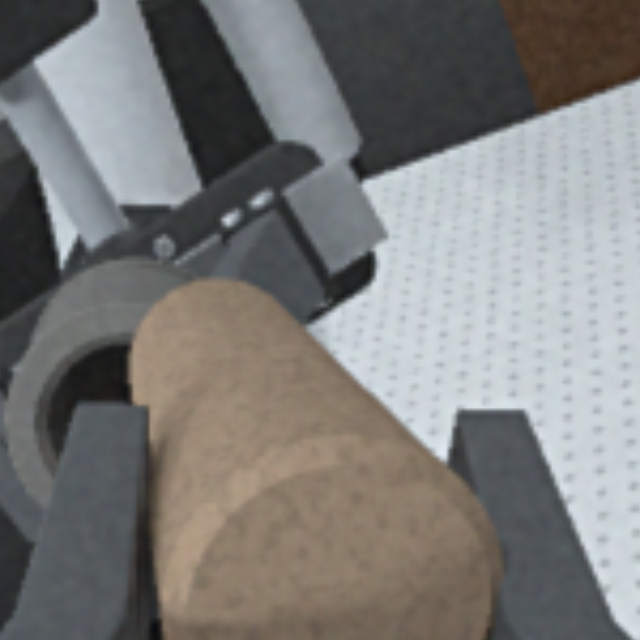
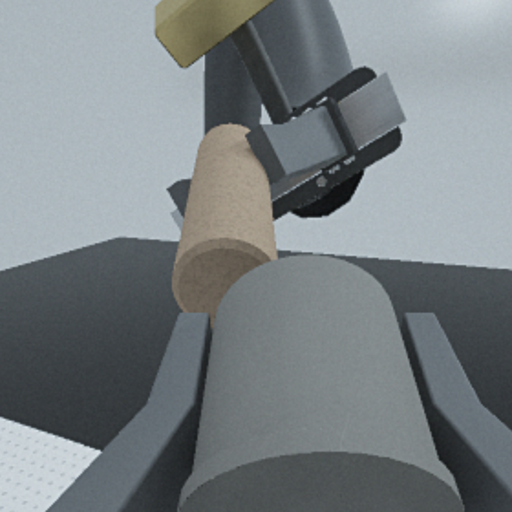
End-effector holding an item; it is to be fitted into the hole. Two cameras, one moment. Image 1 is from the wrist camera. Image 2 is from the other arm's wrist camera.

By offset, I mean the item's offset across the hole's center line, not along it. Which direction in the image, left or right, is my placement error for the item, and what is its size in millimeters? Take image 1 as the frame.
Right, 14.7 mm
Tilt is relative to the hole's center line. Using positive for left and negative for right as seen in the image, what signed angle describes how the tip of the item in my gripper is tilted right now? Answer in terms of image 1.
3.4°
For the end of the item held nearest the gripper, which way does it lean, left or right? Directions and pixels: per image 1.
right
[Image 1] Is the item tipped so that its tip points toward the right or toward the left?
Its tip points toward the left.
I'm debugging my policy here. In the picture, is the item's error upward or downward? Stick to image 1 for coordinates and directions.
Upward
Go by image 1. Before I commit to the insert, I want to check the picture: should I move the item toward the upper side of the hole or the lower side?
Move it toward the lower side in the picture.
